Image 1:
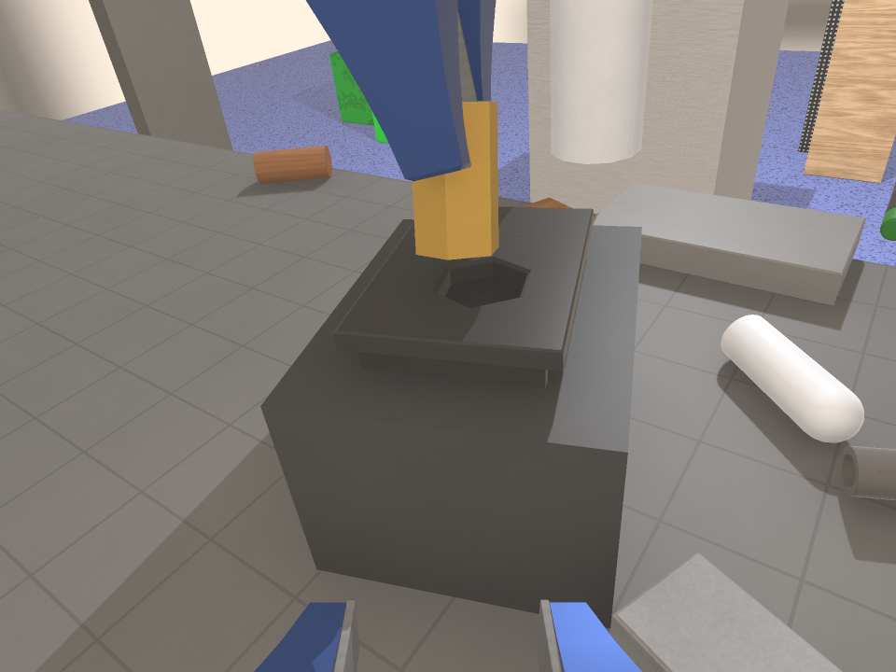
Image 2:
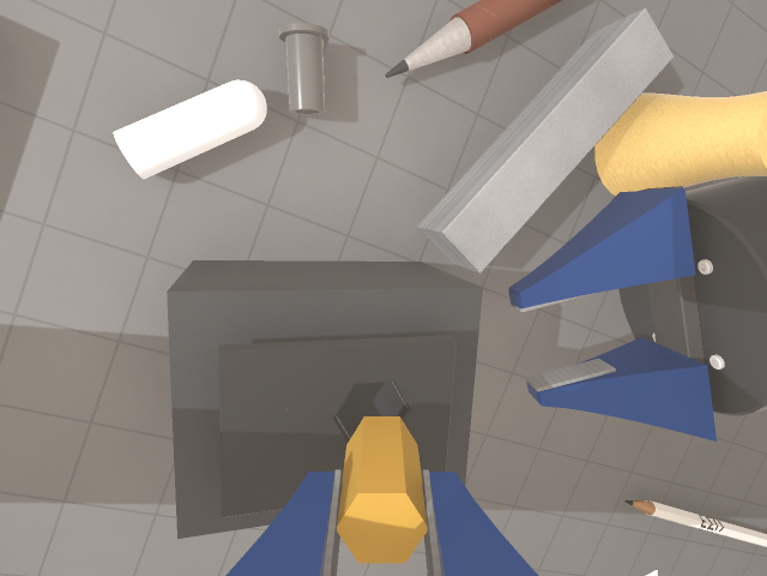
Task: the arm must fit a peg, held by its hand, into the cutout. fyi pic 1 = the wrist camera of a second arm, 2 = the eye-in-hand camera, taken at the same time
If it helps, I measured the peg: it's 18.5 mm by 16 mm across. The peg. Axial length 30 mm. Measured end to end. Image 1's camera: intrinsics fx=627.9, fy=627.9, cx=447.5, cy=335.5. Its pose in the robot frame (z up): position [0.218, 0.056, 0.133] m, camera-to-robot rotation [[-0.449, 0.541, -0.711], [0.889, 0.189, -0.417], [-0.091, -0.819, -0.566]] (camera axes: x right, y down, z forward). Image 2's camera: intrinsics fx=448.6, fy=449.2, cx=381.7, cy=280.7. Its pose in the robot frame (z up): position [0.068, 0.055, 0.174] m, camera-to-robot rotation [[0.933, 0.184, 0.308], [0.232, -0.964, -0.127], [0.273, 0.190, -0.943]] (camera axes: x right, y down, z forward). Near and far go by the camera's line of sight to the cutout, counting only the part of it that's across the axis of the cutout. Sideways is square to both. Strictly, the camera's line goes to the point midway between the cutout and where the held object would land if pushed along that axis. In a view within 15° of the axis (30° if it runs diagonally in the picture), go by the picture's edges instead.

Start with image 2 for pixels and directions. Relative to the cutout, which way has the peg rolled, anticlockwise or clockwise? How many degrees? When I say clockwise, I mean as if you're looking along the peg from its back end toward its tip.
3° anticlockwise
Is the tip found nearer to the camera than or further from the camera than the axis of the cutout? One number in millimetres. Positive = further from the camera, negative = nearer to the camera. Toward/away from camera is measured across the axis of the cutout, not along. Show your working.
Image 2: tip at (382,444), cutout at (373,414)
Image 1: tip at (458,250), cutout at (482,280)
Let g be the gap along the axis, d the offset away from image 2's camera, and s the offset to the right in image 2
s ≈ -1.7 mm
In image 2 it looks 7.7 mm out along the axis: 0.52 g + 0.85 d + 0.01 s = 7.7
In image 1 it looks 6.7 mm out along the axis: 0.87 g - 0.11 d - 0.48 s = 6.7
Solving: g = 7.3 mm, d = 4.6 mm
Answer: +4.6
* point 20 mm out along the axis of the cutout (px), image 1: (476,193)
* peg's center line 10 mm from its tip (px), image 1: (456,203)
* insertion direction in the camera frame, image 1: [0.09, 0.82, 0.57]
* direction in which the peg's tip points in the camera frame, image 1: [0.03, 0.94, 0.33]
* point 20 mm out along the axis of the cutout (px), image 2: (395,455)
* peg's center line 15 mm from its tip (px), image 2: (382,481)
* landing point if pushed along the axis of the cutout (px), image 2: (374,430)
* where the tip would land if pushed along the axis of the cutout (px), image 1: (460,280)
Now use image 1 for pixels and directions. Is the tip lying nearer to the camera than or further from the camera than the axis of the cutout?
further
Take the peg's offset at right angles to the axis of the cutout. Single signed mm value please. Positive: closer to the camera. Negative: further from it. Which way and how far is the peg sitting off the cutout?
-0.8
